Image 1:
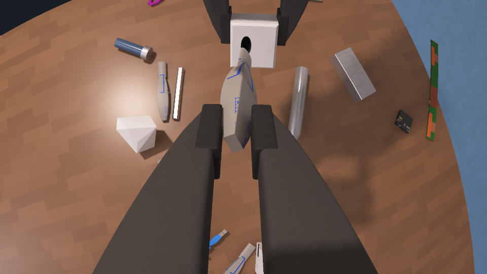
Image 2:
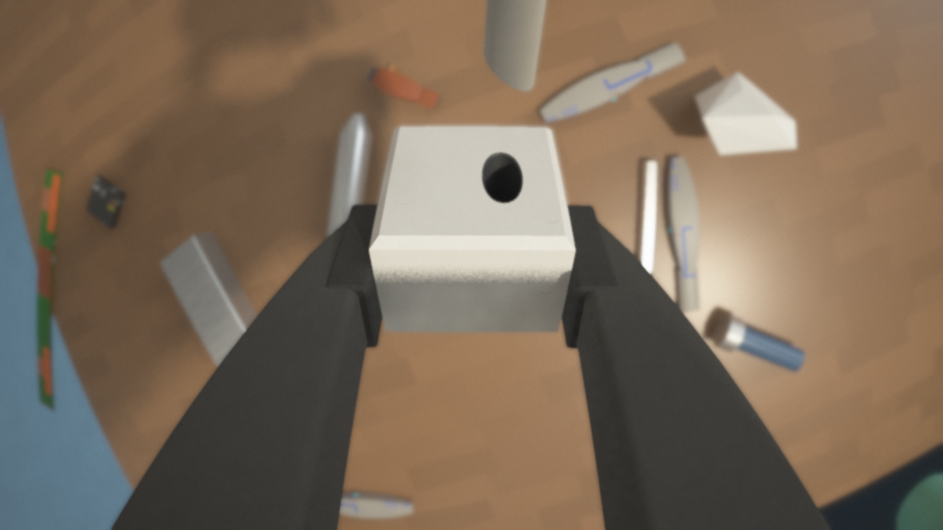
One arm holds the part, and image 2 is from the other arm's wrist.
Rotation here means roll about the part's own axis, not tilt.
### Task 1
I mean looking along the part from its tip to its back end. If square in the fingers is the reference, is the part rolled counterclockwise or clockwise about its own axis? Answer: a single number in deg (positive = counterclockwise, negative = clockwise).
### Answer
-26

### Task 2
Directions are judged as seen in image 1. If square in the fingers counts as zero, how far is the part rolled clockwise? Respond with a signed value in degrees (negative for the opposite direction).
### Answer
-26

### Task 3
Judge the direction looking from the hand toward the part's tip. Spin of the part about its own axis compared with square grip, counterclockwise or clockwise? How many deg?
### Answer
26° counterclockwise

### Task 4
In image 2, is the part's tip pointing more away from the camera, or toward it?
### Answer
Away

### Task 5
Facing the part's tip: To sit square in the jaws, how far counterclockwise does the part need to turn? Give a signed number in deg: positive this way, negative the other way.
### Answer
+26
